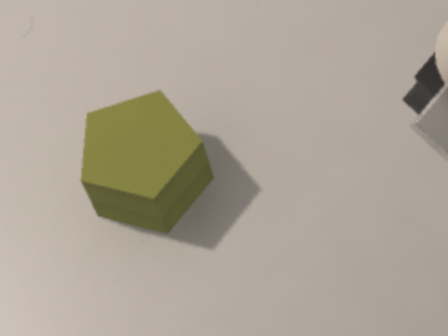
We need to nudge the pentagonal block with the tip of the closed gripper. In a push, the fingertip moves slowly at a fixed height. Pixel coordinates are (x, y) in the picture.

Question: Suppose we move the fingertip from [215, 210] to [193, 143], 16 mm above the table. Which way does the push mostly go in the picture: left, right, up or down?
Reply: up

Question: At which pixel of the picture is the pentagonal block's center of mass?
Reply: [144, 162]

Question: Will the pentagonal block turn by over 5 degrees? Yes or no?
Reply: Yes
